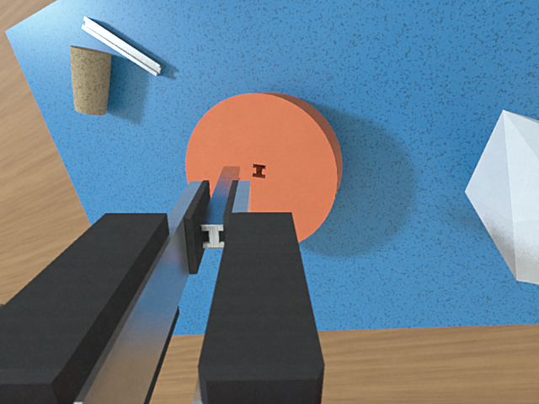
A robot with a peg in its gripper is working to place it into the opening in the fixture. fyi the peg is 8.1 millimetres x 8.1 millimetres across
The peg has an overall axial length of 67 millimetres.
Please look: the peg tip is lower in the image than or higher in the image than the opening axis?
higher

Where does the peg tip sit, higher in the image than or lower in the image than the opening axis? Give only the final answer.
higher

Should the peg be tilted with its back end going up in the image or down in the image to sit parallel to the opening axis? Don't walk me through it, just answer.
up

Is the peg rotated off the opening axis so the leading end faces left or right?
left

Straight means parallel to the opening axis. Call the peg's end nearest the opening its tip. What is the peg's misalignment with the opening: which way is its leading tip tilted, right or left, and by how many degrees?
Left, 18 degrees
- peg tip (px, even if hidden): (232, 173)
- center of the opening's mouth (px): (259, 171)
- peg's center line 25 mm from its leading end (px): (227, 190)
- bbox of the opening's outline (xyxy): [252, 163, 265, 178]
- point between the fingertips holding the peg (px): (222, 203)
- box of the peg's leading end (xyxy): [224, 166, 239, 180]
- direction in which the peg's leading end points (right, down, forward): [-0.02, -0.38, 0.93]
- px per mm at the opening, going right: 1.5
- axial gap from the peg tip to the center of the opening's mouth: 43 mm
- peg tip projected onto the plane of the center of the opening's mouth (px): (260, 156)
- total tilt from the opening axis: 19 deg
